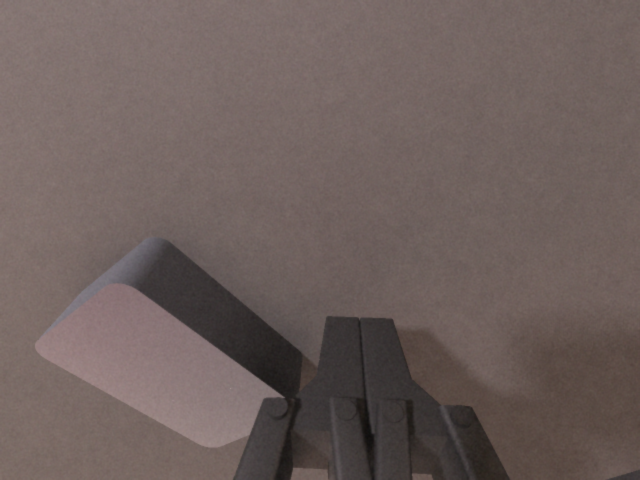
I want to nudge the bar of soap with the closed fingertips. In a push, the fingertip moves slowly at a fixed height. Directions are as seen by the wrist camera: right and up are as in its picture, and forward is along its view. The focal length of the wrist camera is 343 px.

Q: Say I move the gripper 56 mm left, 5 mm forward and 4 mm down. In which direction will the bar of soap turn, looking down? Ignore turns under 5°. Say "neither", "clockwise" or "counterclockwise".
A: counterclockwise
